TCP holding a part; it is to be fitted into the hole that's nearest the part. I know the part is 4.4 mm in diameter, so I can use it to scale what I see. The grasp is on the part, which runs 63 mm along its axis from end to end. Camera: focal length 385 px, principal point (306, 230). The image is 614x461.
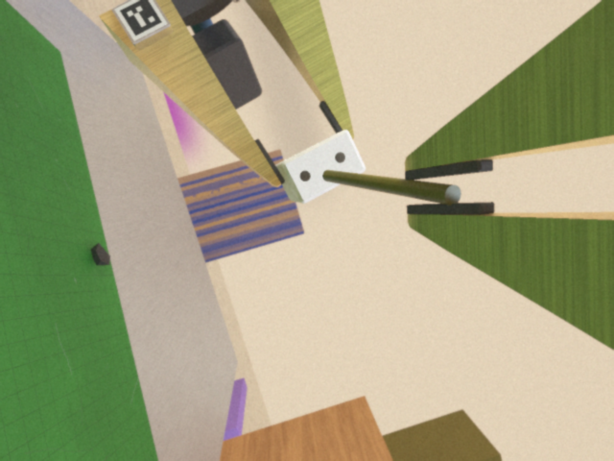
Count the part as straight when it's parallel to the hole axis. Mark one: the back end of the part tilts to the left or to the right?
right

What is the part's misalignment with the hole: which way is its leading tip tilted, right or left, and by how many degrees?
Left, 10.2 degrees

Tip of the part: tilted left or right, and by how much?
Left by 10.2°

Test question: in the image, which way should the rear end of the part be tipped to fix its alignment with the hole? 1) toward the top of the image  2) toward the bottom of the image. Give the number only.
1

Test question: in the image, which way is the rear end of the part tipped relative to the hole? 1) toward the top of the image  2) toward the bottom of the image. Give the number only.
2

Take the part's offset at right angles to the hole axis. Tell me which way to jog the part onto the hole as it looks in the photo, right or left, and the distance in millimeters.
Left, 3 millimeters

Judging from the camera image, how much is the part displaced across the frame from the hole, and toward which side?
3 mm toward the right
